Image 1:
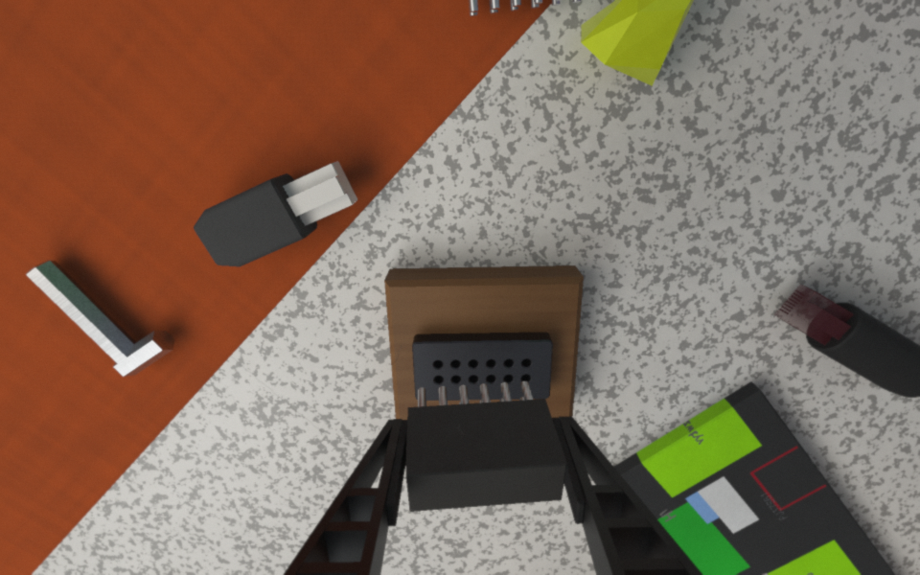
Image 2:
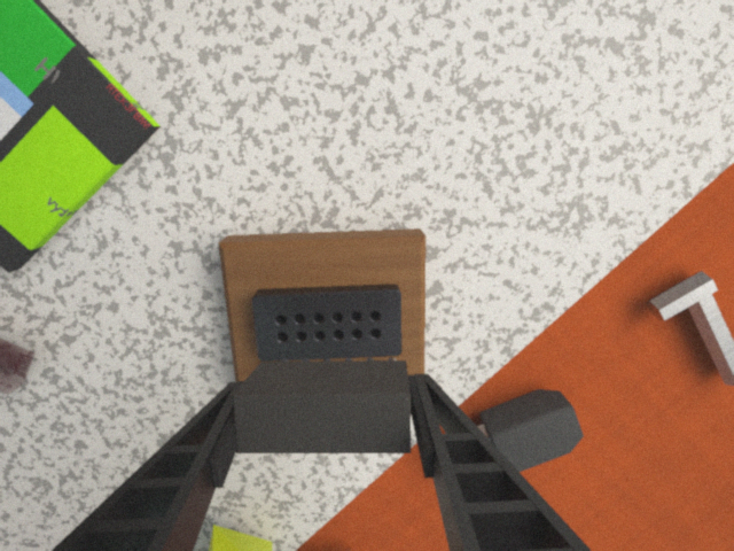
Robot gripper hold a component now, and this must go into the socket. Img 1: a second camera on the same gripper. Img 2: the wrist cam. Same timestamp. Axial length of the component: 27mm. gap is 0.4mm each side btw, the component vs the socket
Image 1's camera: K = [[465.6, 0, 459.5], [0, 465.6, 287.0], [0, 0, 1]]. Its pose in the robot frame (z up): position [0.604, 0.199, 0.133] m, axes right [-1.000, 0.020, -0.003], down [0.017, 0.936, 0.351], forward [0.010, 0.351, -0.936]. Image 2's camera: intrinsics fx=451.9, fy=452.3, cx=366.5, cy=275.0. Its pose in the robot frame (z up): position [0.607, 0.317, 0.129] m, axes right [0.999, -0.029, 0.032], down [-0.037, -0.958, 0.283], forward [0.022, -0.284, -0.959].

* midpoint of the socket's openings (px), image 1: (482, 371)
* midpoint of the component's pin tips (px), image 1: (473, 395)
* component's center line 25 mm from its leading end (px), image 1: (485, 480)
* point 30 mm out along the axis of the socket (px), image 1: (488, 440)
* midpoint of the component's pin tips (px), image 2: (338, 372)
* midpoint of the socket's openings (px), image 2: (328, 326)
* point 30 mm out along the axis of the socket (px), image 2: (321, 383)
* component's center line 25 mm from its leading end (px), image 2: (323, 419)
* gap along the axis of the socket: 18.0 mm
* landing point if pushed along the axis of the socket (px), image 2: (340, 340)
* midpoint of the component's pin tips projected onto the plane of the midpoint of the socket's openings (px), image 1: (471, 359)

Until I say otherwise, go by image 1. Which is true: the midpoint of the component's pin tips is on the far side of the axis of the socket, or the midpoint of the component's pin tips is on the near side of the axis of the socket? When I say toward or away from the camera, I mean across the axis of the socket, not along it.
near side

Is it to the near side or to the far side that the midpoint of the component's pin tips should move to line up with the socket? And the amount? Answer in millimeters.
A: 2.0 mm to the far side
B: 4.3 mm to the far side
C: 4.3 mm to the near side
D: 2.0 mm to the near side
B

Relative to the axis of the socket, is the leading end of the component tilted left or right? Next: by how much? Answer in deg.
left, 4°

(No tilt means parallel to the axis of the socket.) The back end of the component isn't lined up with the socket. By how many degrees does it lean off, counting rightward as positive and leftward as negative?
+4°

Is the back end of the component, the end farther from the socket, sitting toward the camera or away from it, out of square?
Away from it

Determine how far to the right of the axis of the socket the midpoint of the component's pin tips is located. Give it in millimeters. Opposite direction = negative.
-2.8

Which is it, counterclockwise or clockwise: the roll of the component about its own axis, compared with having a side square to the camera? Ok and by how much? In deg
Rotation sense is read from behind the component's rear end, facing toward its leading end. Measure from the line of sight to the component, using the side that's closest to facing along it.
clockwise, 6°
